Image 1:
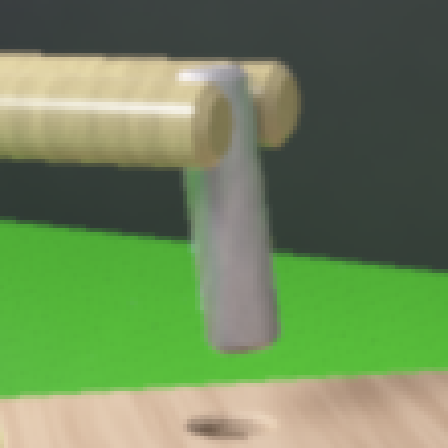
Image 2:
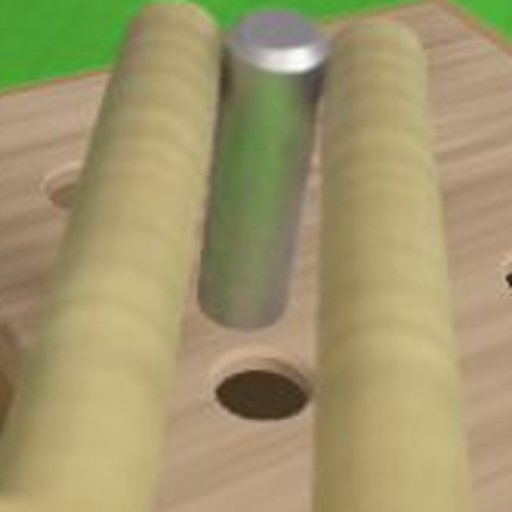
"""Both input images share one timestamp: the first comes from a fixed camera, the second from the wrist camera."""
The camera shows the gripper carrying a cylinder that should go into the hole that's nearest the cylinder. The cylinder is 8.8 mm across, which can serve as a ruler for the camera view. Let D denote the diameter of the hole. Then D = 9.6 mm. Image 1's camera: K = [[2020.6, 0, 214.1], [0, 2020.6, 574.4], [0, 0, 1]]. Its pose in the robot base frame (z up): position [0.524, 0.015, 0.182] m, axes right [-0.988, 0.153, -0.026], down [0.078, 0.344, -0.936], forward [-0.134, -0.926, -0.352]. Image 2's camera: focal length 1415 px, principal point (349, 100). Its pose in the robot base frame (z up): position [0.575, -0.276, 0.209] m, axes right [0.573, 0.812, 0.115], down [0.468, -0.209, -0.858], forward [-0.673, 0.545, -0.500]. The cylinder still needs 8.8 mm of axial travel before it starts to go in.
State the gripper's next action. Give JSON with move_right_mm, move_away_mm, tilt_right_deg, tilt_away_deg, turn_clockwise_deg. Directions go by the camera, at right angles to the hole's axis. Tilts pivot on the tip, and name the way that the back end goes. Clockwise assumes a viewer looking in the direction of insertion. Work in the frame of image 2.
{"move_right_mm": 2.8, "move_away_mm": -0.7, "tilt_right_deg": -2, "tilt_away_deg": 6, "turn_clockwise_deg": 0}
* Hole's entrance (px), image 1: (231, 424)
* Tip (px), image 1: (245, 347)
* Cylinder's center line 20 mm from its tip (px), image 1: (223, 178)
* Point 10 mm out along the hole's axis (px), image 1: (229, 342)
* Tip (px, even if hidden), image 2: (241, 305)
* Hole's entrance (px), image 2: (262, 382)
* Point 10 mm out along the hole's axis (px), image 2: (271, 303)
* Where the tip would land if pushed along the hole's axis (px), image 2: (234, 375)
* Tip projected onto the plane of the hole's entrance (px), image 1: (246, 419)
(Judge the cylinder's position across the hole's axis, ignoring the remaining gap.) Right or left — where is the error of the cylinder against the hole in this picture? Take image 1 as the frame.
Right
